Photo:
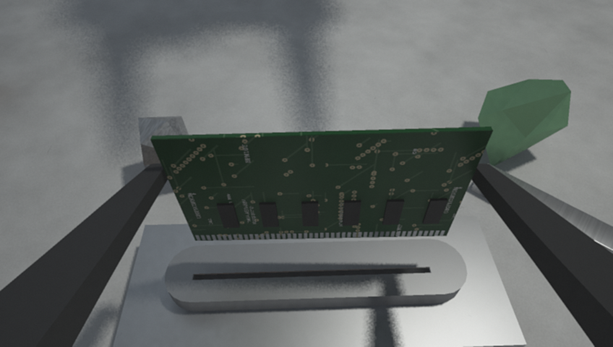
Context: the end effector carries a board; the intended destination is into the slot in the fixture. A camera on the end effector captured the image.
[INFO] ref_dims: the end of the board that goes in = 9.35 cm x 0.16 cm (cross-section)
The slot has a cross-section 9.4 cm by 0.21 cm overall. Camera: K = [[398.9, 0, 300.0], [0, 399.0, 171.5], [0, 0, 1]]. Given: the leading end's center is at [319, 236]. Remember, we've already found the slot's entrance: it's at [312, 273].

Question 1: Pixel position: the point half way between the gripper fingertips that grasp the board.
[319, 168]
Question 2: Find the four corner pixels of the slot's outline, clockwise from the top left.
[198, 274], [424, 267], [425, 272], [197, 279]
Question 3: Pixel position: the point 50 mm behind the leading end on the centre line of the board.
[319, 141]
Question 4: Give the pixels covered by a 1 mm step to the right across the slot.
2.5
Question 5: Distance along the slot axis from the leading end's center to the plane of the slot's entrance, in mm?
17.2 mm
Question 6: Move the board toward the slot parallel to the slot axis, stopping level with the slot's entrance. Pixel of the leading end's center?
[318, 259]
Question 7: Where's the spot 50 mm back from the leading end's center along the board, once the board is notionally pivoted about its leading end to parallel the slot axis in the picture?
[326, 141]
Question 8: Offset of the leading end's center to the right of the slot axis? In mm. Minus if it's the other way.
1.9
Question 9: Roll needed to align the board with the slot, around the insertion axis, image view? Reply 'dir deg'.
ccw 2
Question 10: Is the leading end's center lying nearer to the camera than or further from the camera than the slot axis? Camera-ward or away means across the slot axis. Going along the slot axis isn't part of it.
Further
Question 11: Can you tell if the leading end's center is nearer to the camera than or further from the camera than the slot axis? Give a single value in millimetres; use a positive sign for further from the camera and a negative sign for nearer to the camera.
6.3
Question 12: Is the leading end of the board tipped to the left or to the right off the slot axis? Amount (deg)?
Right, 2 degrees
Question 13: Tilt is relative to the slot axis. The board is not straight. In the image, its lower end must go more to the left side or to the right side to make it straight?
left
